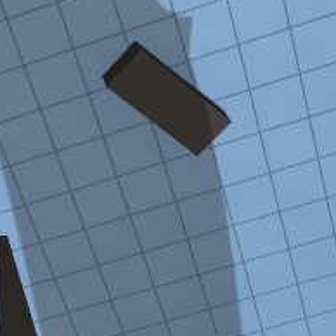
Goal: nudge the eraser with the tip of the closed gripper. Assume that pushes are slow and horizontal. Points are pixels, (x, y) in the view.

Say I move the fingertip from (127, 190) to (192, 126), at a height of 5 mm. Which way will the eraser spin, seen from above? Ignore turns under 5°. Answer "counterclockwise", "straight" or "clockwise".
counterclockwise
